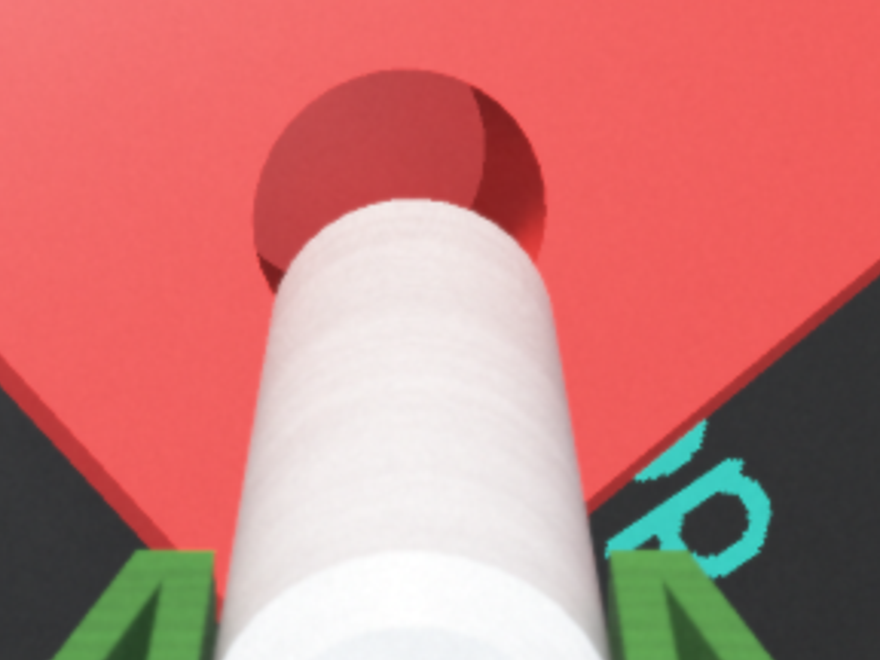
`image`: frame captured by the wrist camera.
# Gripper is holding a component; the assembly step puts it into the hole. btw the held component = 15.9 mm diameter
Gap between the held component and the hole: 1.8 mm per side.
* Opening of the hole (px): (400, 216)
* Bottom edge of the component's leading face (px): (412, 429)
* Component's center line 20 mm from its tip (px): (412, 438)
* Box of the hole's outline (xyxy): [252, 68, 546, 359]
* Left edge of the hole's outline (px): (252, 222)
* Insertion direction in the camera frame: [-0.19, -0.28, 0.94]
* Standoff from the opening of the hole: 27.2 mm
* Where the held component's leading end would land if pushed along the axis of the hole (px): (334, 218)
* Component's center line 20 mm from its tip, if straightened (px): (486, 434)
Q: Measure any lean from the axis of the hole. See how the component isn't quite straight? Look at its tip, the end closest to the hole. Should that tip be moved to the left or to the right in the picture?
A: Left
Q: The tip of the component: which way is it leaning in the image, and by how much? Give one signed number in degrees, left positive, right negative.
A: -11°
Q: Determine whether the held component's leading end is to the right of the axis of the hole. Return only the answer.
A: No
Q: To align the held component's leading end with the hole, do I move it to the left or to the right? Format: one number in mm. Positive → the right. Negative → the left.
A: 4.3
